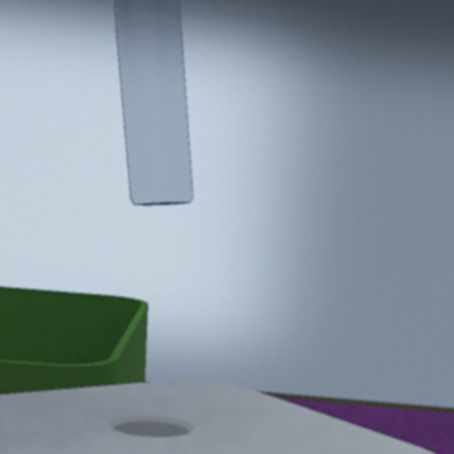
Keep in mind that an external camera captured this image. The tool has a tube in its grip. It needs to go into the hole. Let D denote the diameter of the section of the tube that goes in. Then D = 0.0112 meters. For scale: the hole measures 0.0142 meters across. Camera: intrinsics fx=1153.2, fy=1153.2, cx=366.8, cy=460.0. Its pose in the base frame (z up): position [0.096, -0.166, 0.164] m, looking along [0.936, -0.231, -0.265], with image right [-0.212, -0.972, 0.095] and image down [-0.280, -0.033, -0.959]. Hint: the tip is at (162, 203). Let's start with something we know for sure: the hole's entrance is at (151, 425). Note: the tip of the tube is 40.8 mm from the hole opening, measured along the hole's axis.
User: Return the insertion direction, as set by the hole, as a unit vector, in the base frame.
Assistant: [0.00, 0.00, -1.00]
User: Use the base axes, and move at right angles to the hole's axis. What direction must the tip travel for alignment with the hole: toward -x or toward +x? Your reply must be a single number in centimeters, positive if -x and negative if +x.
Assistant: 0.00
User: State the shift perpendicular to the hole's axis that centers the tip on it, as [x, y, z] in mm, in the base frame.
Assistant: [0.0, 0.0, 0.0]
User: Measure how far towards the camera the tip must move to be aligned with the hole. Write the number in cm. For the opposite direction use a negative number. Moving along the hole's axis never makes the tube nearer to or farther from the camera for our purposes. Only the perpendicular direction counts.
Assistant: 0.00
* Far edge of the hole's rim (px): (152, 416)
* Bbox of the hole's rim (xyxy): [113, 416, 190, 435]
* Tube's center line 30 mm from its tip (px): (148, 24)
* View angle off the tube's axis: 86°
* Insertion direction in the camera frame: [-0.10, 0.96, 0.27]
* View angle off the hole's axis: 76°
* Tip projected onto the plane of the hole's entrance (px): (151, 425)
